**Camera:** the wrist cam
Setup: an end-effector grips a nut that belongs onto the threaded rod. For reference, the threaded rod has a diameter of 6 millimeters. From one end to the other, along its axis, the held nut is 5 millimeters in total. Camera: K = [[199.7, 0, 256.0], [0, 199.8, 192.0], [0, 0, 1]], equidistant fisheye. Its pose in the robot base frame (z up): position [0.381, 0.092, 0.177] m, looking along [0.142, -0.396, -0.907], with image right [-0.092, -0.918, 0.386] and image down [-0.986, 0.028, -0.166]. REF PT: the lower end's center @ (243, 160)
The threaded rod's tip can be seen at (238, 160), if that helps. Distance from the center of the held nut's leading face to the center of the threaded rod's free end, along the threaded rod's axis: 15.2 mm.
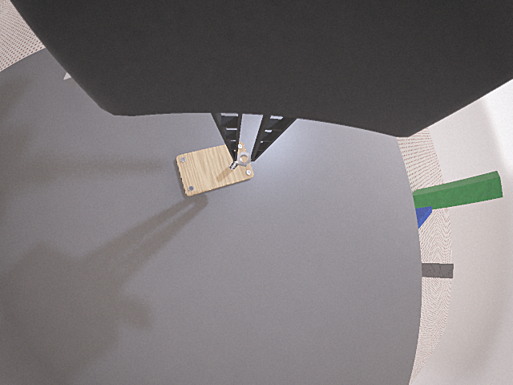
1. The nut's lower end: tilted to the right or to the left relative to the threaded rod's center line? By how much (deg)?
Hard to tell from this view: probably between 14 degrees left and 26 degrees right. A closer look or another angle would help.

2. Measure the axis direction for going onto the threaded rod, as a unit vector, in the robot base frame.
[0.00, 0.00, -1.00]
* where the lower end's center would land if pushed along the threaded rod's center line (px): (237, 166)

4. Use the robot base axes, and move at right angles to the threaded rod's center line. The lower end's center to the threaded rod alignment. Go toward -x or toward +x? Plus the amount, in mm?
5 mm +x

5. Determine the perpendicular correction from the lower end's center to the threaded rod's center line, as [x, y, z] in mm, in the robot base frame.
[5.2, -1.3, 0.0]
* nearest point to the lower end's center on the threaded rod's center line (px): (244, 154)

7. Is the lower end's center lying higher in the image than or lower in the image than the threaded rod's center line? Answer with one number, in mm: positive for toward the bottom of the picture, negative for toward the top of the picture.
5

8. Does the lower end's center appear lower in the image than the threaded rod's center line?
yes
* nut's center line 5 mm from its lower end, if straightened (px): (245, 158)

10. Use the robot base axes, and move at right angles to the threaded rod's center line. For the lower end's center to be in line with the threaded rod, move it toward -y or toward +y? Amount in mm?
1 mm -y
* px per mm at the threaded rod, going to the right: 1.1
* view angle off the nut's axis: 18 degrees
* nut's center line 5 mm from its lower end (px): (244, 158)
